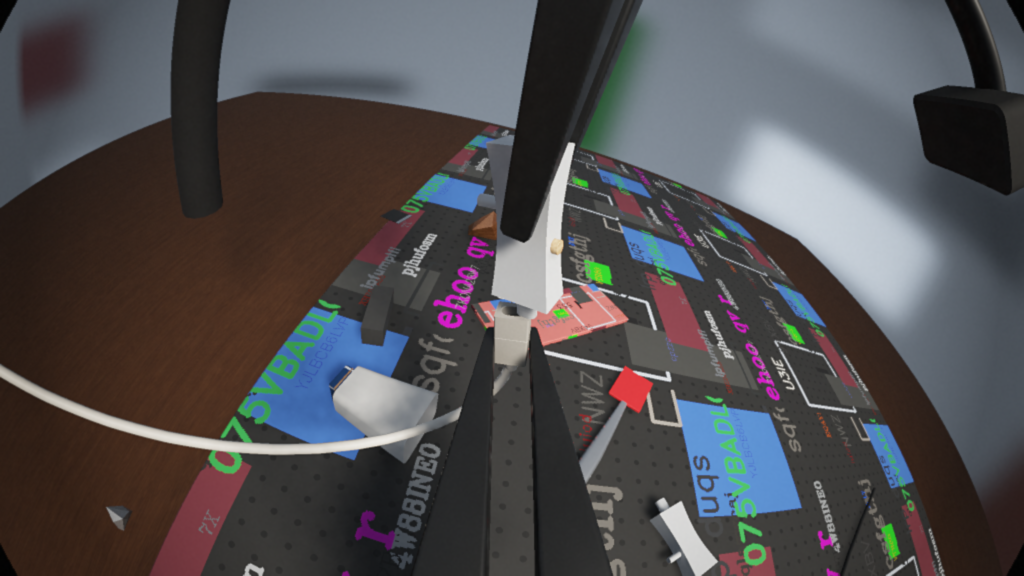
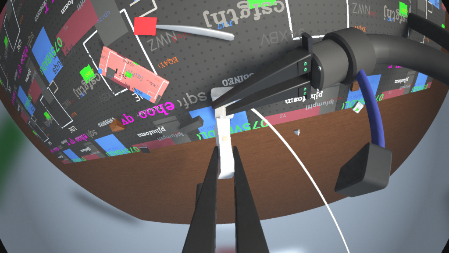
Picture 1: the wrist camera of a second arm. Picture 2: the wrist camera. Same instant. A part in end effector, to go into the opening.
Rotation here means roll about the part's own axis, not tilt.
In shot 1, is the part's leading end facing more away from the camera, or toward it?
Away
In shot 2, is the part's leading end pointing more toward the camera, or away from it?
Away
